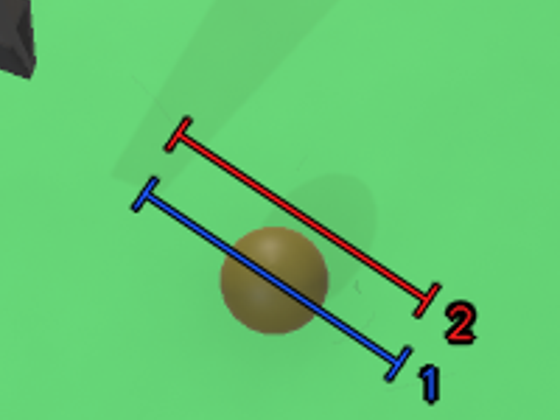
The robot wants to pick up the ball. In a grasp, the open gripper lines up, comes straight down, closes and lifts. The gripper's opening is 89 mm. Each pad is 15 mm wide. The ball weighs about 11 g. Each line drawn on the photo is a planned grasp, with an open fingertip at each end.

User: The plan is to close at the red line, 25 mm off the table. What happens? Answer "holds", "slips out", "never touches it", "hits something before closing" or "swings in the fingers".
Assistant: slips out
